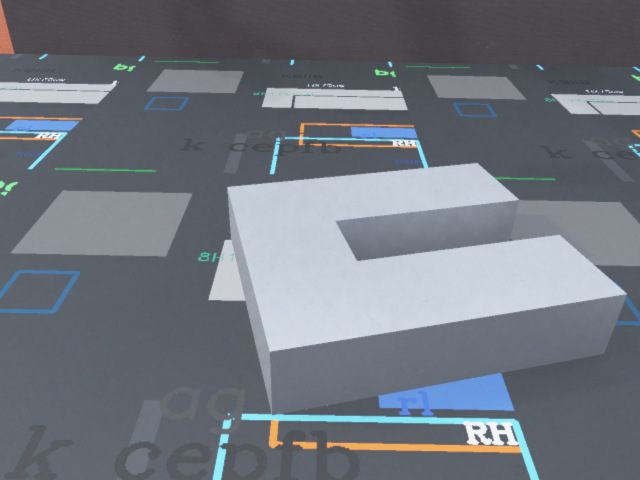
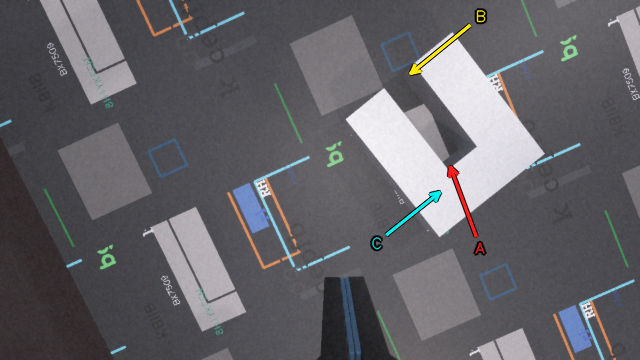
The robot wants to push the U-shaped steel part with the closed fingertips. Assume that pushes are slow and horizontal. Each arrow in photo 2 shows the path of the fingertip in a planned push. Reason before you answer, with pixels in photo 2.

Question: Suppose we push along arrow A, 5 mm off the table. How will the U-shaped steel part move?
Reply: Center of mass: [441, 142]
Path: [476, 235] to [450, 167]
Looking along the push, its line passes 2 mm right of the center of mass.
That leaves almost no lever to turn it.
Answer: It slides along with almost no turn.
